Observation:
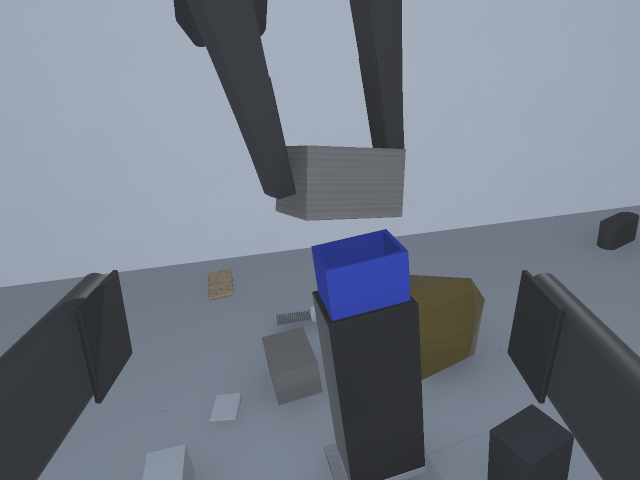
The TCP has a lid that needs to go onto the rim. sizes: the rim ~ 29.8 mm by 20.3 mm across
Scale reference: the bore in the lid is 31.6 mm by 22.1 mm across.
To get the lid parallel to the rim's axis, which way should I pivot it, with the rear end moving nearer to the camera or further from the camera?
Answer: Nearer
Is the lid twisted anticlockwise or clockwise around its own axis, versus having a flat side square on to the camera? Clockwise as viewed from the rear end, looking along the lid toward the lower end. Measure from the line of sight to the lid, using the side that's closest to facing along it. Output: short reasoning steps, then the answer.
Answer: Across its lower end, its midline runs from [289, 215] to [380, 212]
Square to the camera, that would run from [286, 212] to [389, 215]
So it's rolled about 29° anticlockwise
Answer: Anticlockwise
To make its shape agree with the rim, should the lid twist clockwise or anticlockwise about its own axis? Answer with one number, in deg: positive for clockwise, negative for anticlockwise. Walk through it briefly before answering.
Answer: Across its lower end, its midline runs from [289, 215] to [380, 212]
Matched to the rim, that would run from [286, 214] to [385, 214]
So it's rolled about 12° anticlockwise
Answer: 12
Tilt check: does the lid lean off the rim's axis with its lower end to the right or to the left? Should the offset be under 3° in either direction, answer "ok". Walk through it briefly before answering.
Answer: Lower end at [337, 214]
20 mm back along its center line: [339, 155]
If it were straight, that would be at [330, 158]
The difference has a component of 8.7 px to the right
At about 3.02 px/mm, that's 8.7 / 3.02 = 2.9 mm
Its rear end leans asin(2.9 / 20) = 8° that way, so its lower end points to the left
Answer: Left
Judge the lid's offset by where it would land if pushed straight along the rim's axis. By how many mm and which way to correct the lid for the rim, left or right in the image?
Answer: 5.8 mm right
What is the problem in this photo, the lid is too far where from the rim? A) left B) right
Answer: A
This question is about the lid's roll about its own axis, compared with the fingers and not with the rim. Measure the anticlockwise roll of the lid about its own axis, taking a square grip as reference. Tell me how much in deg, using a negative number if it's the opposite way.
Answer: -3
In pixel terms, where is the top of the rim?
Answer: [357, 248]
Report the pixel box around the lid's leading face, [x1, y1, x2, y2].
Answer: [275, 208, 402, 220]
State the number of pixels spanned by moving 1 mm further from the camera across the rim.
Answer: 1.3
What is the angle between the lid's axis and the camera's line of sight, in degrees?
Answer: 83°
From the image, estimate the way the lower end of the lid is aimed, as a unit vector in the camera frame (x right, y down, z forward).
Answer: [-0.02, 0.98, 0.17]
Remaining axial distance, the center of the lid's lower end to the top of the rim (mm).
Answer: 14.3 mm
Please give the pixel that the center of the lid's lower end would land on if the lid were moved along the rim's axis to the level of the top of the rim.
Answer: [341, 250]
